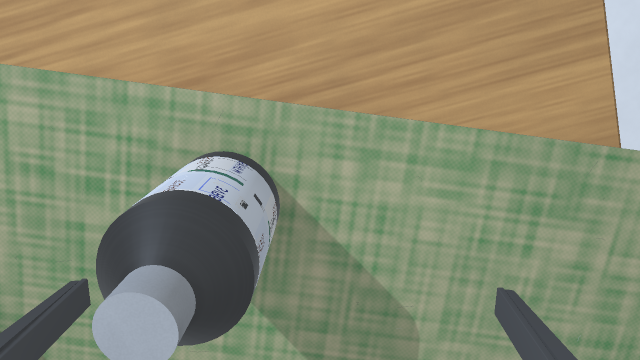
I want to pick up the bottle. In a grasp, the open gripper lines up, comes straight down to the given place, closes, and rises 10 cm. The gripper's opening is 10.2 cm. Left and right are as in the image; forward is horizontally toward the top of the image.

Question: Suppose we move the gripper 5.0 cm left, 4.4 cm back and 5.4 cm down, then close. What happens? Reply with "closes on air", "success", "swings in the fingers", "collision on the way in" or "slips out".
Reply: slips out

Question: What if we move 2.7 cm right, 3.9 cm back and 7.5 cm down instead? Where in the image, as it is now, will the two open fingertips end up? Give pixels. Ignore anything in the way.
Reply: (251, 291) and (493, 296)
